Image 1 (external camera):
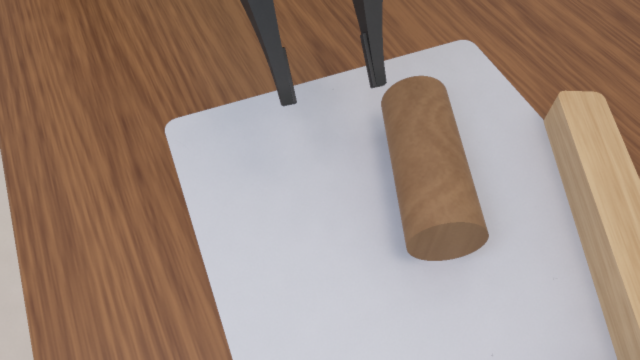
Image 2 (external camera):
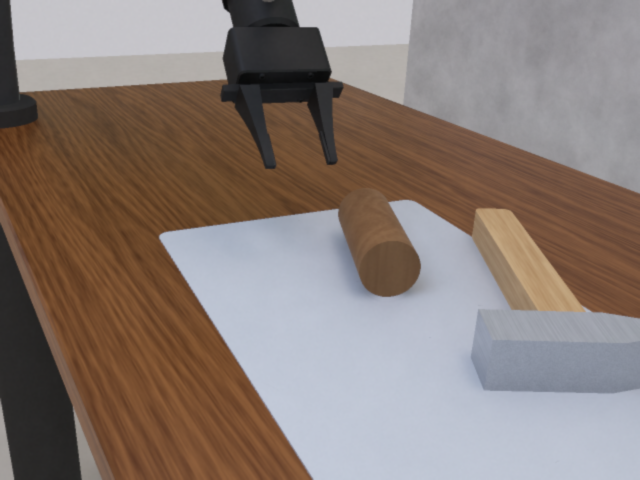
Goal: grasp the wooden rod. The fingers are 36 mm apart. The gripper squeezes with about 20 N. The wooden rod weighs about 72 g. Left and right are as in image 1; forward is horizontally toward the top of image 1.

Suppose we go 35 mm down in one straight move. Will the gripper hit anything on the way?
No.
